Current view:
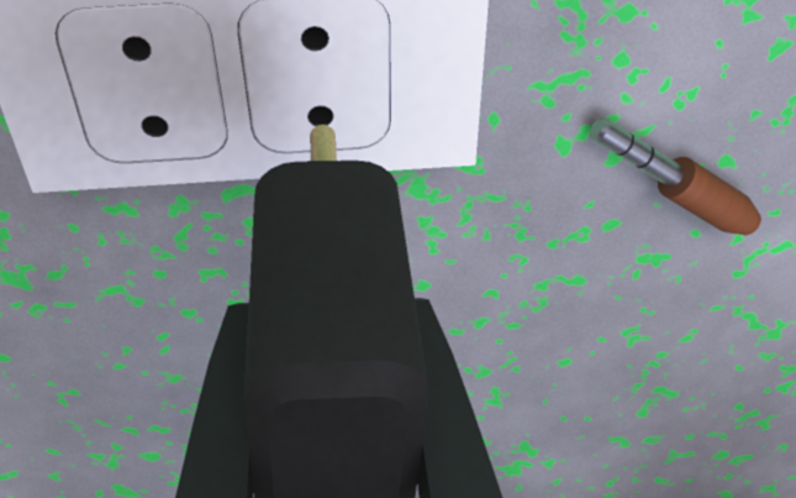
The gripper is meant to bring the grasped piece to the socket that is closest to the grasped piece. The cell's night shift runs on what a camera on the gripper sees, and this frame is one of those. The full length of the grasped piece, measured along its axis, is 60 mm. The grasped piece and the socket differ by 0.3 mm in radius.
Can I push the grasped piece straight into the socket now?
Not yet. Turn the grasped piece 3° counterclockwise, as seen from its rear end. Then slide it straight in.

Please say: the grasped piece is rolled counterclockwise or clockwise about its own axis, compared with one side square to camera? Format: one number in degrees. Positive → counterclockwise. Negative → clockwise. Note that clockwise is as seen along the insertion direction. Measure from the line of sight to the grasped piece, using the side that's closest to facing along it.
-2
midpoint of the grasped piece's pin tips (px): (322, 176)
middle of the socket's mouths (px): (317, 79)
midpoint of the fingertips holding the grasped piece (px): (329, 313)
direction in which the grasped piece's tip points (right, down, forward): [-0.07, -0.65, 0.76]
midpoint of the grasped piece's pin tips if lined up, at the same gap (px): (322, 176)
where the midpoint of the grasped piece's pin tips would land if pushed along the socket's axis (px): (317, 78)
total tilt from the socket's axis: 0°
